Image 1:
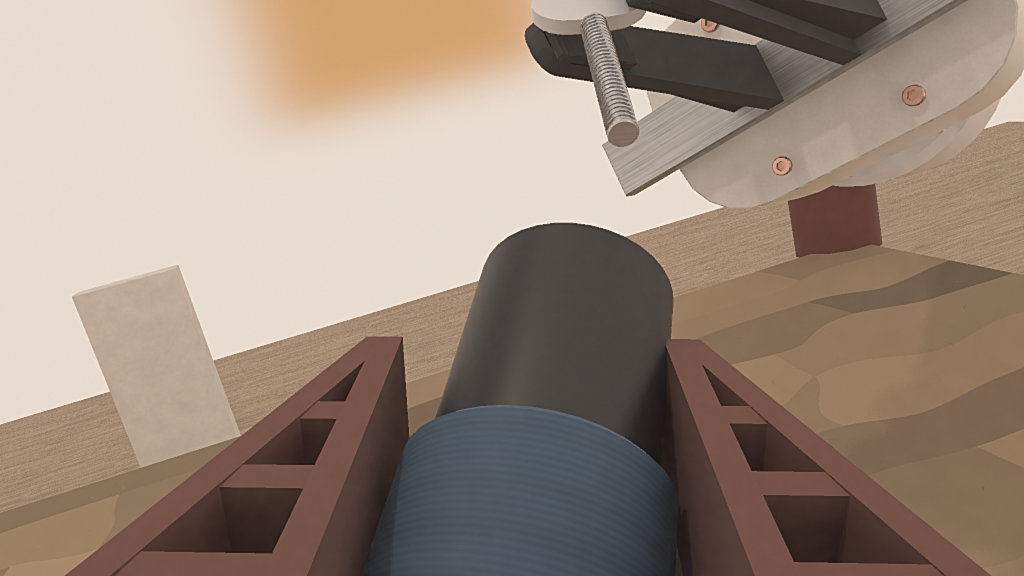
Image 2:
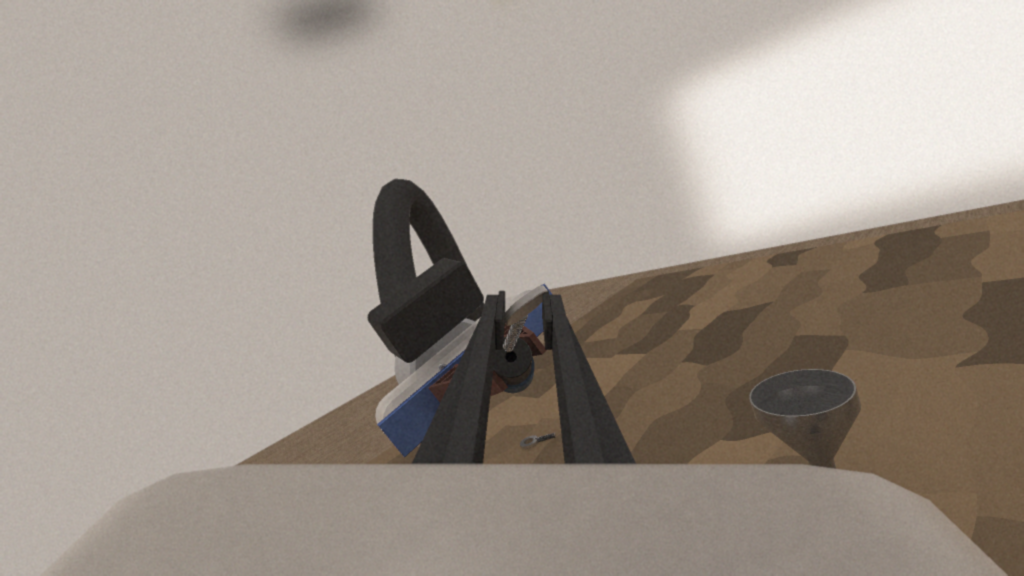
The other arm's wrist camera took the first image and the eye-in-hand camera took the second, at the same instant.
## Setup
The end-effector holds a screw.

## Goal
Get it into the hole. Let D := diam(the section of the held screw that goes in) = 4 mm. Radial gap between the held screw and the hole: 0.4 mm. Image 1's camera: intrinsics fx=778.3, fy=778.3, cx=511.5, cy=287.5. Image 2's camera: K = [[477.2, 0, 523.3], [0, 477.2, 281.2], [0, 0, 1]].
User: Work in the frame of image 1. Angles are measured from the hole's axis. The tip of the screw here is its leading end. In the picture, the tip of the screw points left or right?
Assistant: right

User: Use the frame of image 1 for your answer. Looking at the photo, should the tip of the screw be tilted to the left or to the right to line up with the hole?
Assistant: To the left.

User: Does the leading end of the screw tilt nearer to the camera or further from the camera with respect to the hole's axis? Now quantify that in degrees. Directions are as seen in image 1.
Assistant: Nearer, 1.9 deg

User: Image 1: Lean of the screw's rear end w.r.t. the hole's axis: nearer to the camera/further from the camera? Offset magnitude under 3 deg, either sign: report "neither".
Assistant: neither

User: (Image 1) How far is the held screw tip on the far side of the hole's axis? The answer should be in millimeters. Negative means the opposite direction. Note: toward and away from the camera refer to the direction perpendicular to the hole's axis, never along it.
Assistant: 1

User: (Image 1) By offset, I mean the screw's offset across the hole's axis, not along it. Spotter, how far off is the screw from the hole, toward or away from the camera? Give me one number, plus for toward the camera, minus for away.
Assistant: -1 mm
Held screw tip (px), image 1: [623, 134]
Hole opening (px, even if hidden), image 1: [576, 292]
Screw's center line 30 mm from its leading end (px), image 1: [591, 15]
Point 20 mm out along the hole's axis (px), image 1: [601, 162]
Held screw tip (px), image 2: [508, 346]
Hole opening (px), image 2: [511, 356]
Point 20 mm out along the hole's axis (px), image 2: [509, 345]
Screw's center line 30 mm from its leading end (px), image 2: [523, 309]
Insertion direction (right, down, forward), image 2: [0.00, 0.36, 0.93]
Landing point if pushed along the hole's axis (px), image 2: [510, 361]
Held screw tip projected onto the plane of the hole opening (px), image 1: [593, 305]
